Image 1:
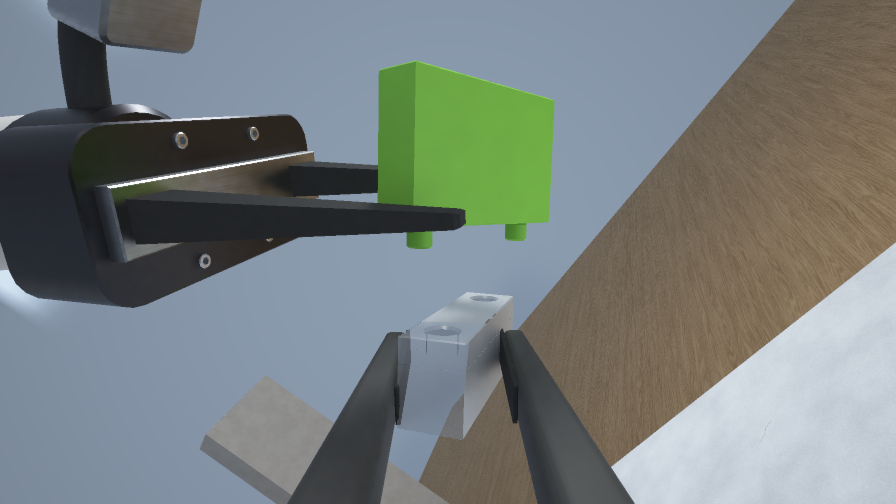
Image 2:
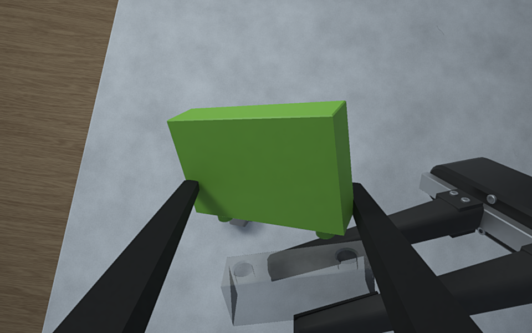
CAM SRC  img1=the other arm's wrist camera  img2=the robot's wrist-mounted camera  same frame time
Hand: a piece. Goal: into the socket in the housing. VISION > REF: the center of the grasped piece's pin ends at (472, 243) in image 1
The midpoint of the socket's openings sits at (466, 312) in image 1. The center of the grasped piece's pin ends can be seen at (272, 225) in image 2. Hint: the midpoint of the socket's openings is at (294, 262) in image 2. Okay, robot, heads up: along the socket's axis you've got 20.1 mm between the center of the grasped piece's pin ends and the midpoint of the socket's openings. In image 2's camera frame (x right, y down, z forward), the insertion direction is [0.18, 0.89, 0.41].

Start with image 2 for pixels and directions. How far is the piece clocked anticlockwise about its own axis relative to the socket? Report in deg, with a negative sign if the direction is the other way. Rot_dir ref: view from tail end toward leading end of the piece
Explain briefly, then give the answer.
Across its leading end, its midline runs from (220, 217) to (335, 235)
Matched to the socket, that would run from (209, 233) to (336, 216)
So it's rolled about 26° clockwise
Answer: -26

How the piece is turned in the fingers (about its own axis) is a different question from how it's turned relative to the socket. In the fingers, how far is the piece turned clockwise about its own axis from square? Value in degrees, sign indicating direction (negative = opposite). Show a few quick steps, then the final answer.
Across its leading end, its midline runs from (220, 217) to (335, 235)
Square in the fingers, that would run from (209, 233) to (336, 216)
So it's rolled about 26° clockwise
Answer: 26
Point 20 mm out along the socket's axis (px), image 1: (468, 245)
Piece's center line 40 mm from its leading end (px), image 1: (476, 109)
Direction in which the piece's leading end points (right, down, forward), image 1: [-0.02, 0.99, 0.11]
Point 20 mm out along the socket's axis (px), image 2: (286, 223)
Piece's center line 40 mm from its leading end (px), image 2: (252, 130)
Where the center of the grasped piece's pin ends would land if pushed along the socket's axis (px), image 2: (280, 264)
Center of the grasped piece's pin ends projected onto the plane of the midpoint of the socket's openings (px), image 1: (470, 308)
